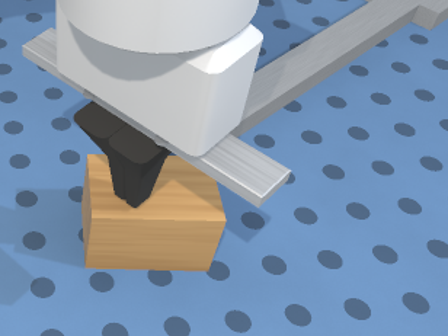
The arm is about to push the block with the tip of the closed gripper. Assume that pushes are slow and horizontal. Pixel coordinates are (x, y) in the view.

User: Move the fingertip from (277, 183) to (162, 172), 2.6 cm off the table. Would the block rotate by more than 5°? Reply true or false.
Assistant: true
